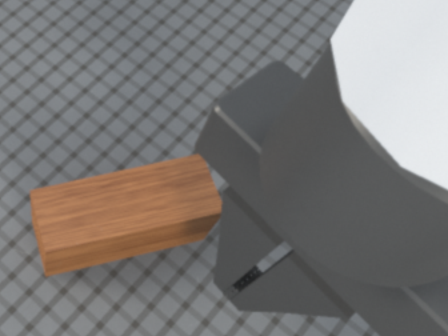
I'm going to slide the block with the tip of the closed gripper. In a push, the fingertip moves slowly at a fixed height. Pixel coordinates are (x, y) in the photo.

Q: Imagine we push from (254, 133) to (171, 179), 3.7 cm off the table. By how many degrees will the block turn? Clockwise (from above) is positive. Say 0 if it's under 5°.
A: 0
